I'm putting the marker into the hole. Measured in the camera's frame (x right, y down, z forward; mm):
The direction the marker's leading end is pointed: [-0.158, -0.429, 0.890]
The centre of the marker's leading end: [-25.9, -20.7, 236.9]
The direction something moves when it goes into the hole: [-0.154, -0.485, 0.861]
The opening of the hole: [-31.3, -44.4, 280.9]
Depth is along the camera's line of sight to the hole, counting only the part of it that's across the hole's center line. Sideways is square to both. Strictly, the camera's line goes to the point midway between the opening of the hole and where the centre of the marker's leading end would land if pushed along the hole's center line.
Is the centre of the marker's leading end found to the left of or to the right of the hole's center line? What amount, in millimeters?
Left, 2 mm
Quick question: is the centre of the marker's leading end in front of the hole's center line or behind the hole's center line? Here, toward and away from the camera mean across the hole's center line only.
In front
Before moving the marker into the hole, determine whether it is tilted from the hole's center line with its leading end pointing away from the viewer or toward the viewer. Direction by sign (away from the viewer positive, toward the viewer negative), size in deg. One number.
+4
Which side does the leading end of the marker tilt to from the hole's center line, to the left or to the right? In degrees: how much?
Left, 1°
